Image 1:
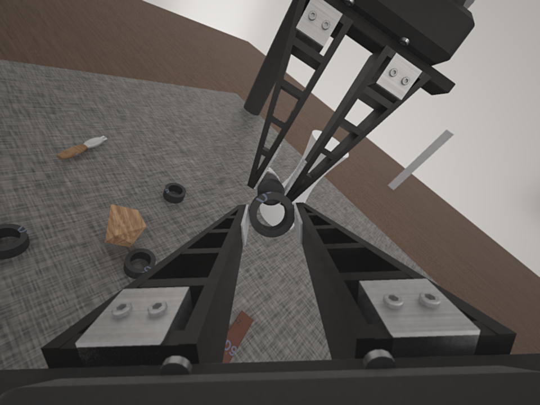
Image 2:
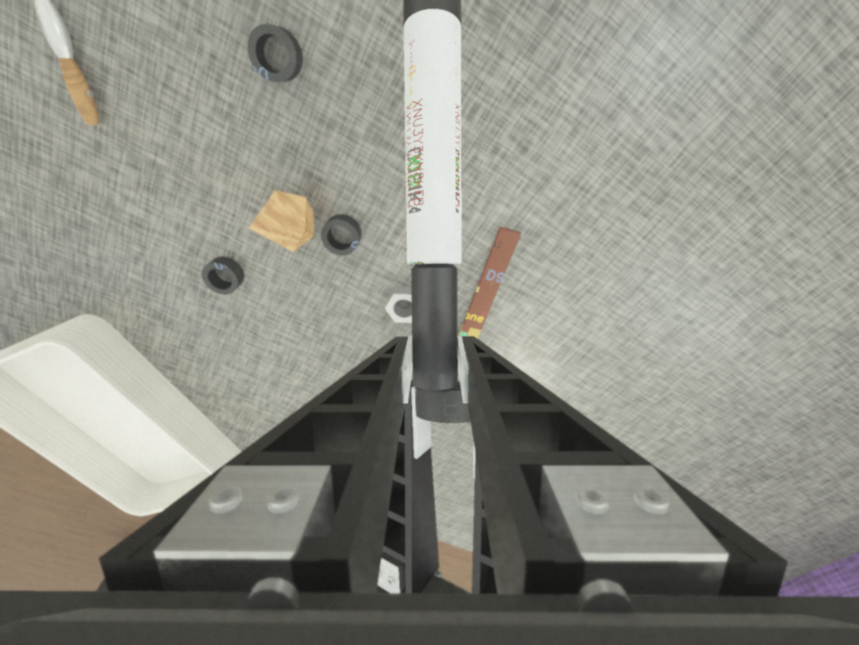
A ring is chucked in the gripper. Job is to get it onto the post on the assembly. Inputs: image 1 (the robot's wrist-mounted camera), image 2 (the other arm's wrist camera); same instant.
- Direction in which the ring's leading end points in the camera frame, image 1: [-0.09, -0.07, 0.99]
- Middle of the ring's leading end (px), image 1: (270, 212)

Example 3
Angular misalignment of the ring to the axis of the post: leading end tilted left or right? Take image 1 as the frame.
Left

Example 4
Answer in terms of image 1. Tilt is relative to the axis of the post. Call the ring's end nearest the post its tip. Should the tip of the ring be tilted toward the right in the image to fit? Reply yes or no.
yes
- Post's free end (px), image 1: (271, 192)
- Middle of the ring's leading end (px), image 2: (448, 384)
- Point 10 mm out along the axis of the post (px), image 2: (435, 412)
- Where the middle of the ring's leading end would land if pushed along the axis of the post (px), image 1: (270, 211)
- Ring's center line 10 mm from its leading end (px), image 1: (271, 214)
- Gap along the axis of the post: 1.8 mm
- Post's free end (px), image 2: (435, 387)
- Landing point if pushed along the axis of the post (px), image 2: (448, 380)

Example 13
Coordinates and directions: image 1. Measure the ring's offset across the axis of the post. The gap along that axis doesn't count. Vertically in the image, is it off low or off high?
Low

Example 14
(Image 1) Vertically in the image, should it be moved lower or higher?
Higher
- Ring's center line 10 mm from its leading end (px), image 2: (448, 409)

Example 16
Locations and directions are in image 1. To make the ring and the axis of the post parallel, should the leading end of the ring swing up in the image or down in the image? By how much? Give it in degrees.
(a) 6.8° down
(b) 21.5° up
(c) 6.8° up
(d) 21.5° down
c

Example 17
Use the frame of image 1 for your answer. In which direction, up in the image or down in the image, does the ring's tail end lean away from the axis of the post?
Up

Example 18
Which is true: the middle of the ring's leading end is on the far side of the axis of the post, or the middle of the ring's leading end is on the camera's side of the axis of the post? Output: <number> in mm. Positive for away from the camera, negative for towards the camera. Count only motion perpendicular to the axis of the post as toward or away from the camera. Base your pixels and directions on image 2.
10.8

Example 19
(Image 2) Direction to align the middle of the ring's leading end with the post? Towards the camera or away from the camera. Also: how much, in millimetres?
Towards, 10.8 mm
